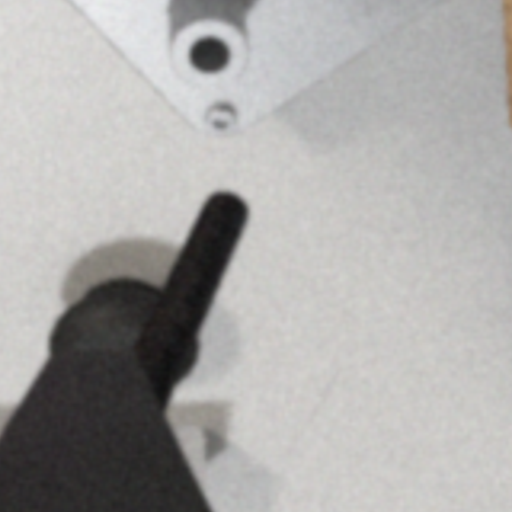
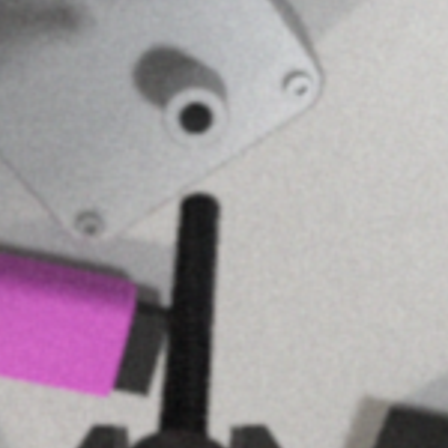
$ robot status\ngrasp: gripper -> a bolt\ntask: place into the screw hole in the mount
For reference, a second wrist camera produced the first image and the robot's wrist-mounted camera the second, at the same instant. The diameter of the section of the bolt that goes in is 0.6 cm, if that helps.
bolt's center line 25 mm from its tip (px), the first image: x=164, y=345
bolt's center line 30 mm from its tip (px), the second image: x=186, y=387

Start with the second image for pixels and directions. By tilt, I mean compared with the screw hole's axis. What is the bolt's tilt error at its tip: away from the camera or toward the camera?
The tip is off by 18° toward the camera.

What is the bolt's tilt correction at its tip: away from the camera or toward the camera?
The tip needs 18° away from the camera.
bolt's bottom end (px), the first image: x=227, y=209
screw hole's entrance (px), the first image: x=209, y=55

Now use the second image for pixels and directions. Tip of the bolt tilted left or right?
Right

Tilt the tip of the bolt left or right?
Left
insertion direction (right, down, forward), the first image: [-0.08, -0.74, 0.67]
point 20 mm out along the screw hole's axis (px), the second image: x=198, y=166
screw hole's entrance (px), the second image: x=195, y=118
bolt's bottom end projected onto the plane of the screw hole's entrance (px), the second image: x=196, y=115
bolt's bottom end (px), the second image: x=200, y=205
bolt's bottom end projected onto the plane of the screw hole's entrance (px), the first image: x=213, y=55
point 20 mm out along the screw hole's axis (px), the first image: x=216, y=138

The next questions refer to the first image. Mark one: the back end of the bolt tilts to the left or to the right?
left
